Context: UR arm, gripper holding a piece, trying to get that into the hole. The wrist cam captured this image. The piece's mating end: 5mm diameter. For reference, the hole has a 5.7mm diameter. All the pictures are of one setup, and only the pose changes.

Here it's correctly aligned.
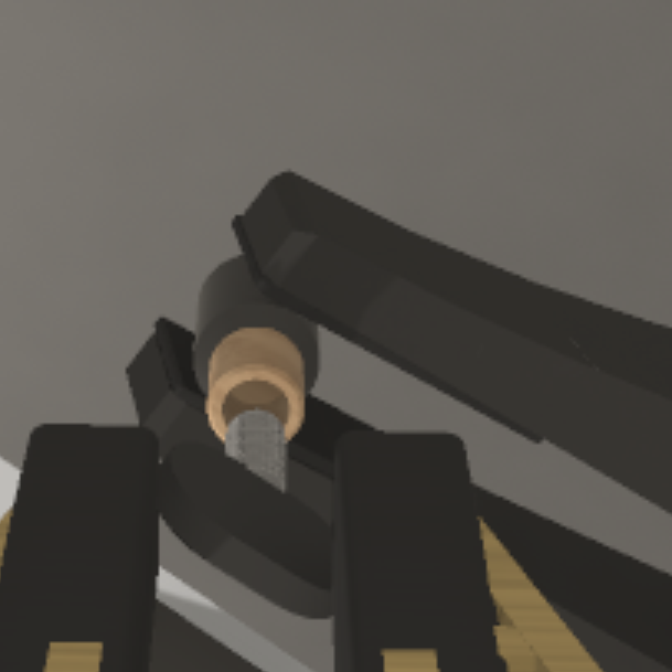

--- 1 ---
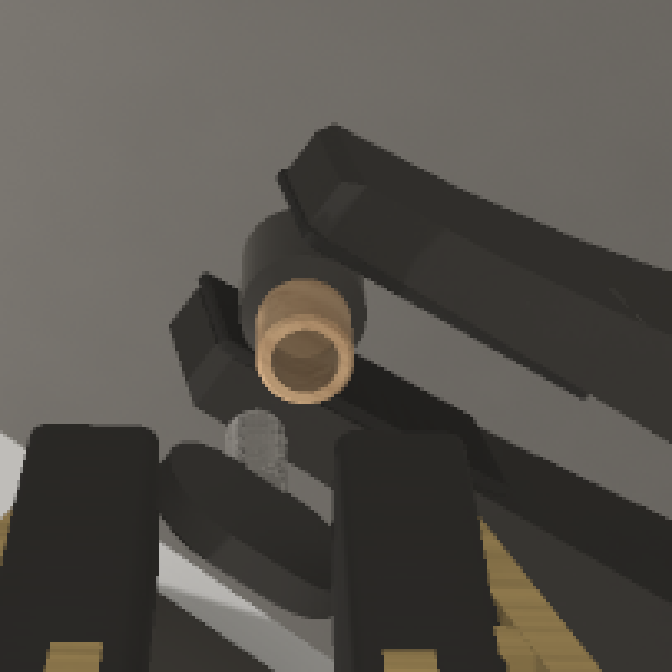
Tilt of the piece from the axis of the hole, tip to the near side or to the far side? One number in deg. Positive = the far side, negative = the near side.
0

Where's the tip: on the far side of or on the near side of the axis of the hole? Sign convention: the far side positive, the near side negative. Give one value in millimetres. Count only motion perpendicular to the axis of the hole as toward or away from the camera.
4.1

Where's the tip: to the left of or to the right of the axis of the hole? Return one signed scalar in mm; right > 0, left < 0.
-4.2

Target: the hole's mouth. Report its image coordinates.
(305, 361)

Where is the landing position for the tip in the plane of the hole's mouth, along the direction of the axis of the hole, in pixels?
(256, 406)

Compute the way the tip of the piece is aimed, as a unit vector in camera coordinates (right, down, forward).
[0.02, -0.38, 0.93]

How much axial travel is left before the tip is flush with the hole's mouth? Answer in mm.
5.5 mm

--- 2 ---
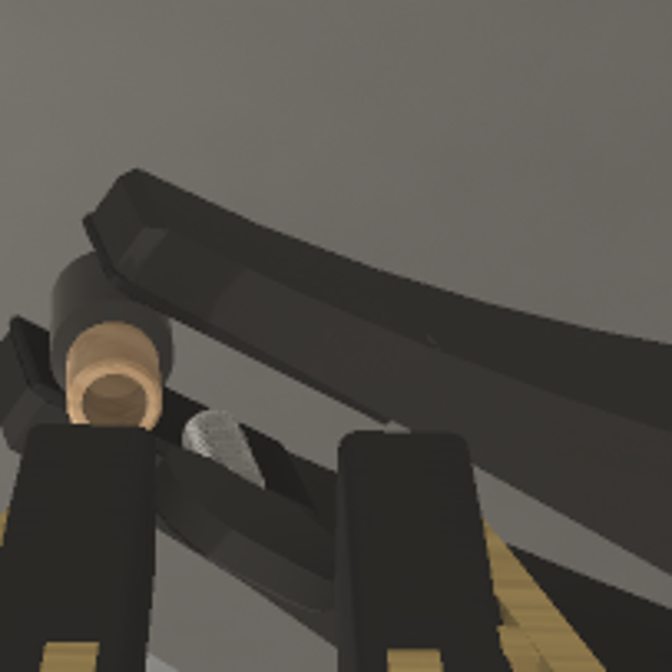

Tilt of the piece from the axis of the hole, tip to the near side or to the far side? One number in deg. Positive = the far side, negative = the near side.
-1

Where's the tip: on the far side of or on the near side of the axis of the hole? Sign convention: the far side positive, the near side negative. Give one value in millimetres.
-0.9

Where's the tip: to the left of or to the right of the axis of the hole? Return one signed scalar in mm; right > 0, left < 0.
7.8

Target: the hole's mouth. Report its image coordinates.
(114, 404)

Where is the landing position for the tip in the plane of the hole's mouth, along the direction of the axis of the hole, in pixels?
(203, 385)

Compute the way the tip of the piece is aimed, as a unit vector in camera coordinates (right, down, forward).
[-0.19, -0.38, 0.90]

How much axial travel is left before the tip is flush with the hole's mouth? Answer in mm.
9.4 mm

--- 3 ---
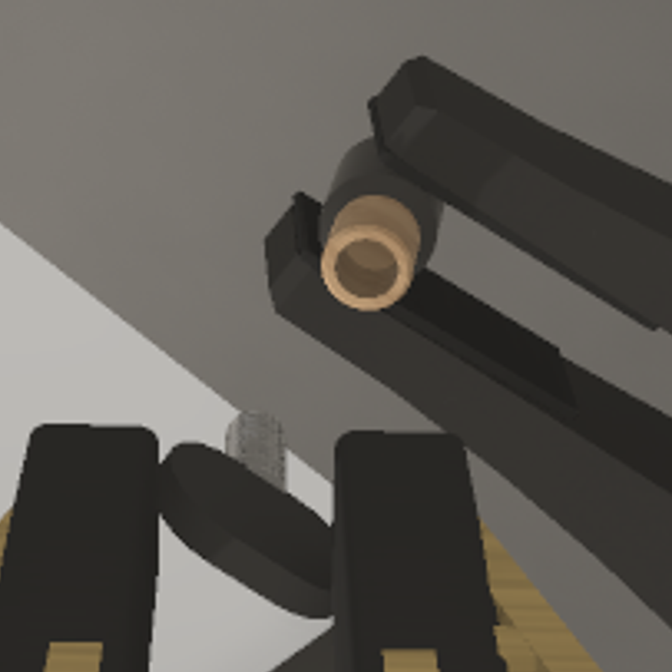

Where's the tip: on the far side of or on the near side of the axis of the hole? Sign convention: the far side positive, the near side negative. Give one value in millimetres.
8.3

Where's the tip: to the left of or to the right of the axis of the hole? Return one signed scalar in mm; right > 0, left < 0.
-4.6

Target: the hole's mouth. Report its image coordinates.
(366, 268)

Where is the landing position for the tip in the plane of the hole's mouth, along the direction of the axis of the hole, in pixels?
(292, 333)

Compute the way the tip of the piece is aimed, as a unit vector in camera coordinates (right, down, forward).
[0.02, -0.38, 0.93]

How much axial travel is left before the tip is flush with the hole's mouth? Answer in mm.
21.4 mm

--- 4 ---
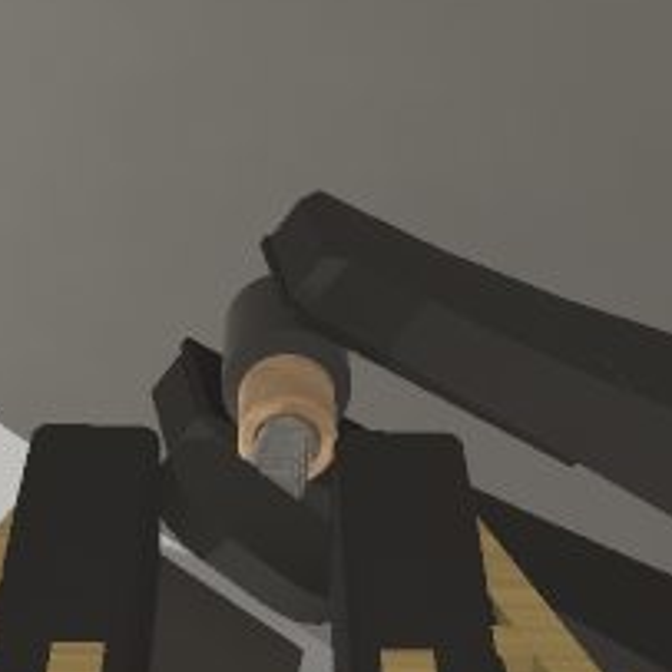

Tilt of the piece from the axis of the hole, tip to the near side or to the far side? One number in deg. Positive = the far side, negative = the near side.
4

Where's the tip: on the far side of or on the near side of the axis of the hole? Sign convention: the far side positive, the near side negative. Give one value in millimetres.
-0.1

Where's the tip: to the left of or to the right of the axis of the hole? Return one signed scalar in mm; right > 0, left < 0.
0.0

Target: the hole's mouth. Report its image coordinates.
(287, 442)

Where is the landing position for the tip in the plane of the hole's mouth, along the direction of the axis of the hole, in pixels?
(286, 441)

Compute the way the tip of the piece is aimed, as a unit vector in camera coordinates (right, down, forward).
[0.18, -0.34, 0.92]

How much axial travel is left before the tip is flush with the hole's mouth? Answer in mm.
0.5 mm

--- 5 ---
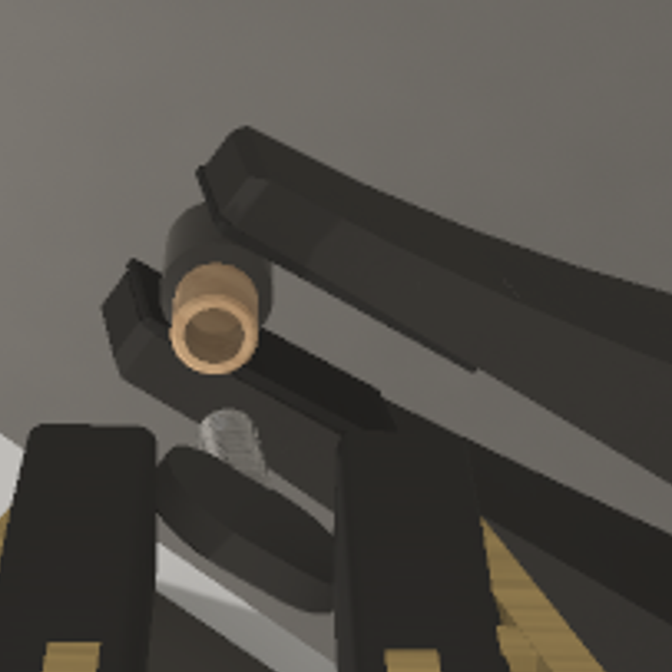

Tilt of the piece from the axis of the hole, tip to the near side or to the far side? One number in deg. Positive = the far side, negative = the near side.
0

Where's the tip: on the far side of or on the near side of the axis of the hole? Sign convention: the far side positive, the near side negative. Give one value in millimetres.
-2.9

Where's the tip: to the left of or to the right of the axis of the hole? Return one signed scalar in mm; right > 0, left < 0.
1.5

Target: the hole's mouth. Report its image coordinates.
(214, 336)

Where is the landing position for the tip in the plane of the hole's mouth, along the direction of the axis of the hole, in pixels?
(231, 308)

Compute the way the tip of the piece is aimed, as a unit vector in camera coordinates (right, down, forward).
[-0.12, -0.38, 0.92]

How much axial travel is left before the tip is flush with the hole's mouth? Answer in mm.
26.6 mm

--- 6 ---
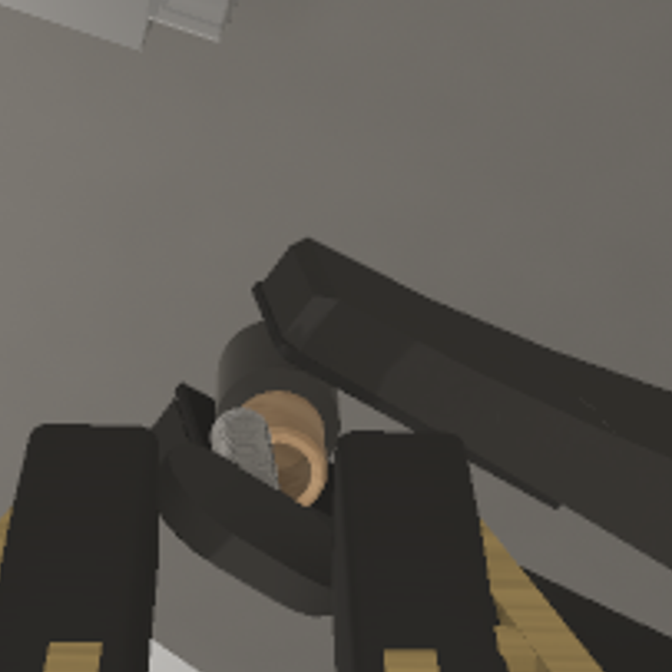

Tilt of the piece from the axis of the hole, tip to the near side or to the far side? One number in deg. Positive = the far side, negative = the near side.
-3

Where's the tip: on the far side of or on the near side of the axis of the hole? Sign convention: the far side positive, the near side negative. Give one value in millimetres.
-5.5

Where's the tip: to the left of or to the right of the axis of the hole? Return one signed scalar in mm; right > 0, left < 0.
-3.2

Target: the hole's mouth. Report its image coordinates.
(278, 473)

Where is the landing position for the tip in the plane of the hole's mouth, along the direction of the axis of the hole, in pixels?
(240, 413)

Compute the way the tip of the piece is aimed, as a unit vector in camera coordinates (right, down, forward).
[-0.05, -0.39, 0.92]

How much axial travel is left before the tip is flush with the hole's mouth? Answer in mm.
4.1 mm
